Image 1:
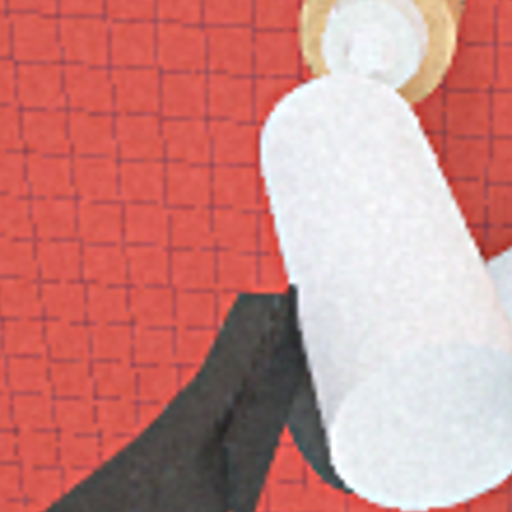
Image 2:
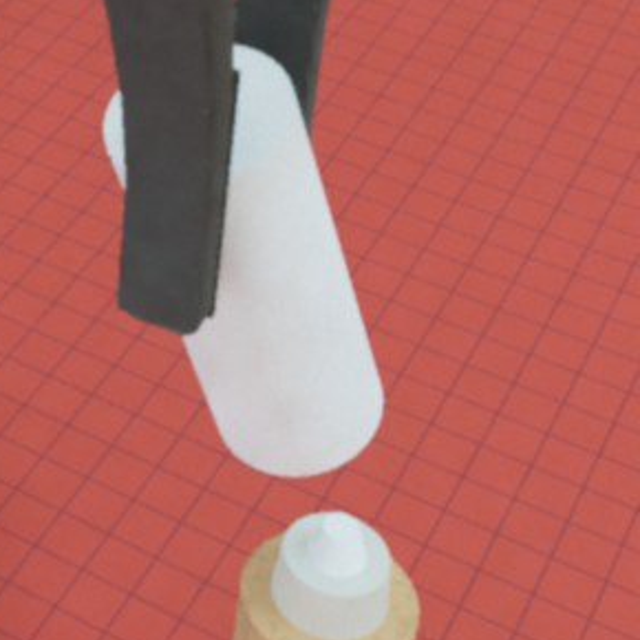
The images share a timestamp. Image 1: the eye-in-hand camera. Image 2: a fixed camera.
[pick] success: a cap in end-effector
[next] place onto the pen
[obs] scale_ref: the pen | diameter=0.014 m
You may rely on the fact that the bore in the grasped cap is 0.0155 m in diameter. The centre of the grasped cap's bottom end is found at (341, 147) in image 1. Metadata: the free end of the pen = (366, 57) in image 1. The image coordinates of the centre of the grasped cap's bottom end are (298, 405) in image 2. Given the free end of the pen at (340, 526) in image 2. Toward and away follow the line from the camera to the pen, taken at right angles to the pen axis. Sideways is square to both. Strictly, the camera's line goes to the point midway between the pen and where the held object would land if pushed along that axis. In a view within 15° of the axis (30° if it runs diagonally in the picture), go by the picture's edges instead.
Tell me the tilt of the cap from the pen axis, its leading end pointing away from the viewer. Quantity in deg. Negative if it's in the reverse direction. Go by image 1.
-3
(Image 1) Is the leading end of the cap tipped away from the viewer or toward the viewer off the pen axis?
Toward
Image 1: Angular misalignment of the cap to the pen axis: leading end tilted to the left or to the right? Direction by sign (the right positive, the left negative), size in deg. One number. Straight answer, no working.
-20
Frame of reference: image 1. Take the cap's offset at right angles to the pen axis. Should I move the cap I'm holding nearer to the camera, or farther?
I should move it nearer.
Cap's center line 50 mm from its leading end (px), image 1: (435, 418)
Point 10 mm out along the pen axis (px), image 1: (356, 76)
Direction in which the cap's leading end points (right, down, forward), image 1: [-0.28, -0.59, 0.76]
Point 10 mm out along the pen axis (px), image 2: (350, 468)
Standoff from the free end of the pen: 14.8 mm
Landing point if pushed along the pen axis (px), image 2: (286, 493)
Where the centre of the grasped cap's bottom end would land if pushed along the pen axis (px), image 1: (356, 114)
